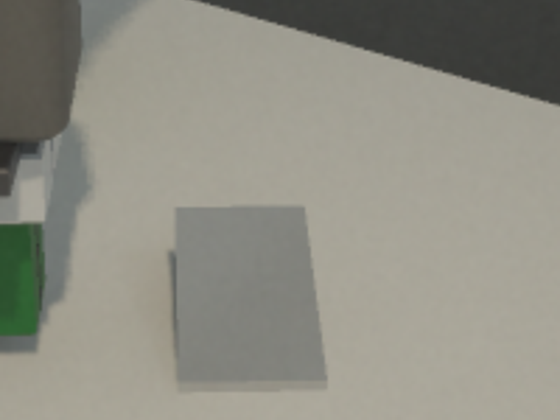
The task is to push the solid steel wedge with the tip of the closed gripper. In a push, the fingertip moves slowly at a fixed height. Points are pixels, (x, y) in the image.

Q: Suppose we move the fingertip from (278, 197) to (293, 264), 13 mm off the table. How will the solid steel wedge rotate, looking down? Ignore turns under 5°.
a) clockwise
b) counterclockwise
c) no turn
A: a

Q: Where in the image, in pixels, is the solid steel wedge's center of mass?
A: (243, 289)
